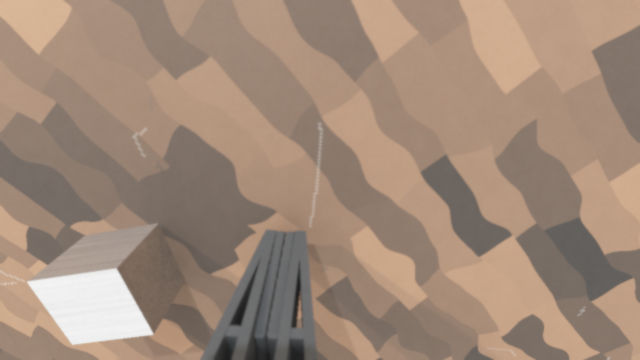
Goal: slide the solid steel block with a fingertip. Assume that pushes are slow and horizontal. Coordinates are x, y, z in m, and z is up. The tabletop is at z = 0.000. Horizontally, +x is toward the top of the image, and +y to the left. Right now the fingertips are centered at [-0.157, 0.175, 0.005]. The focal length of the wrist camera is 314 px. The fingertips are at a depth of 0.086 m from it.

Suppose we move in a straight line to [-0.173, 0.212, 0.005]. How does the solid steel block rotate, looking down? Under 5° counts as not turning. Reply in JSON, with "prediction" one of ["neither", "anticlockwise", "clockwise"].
{"prediction": "clockwise"}
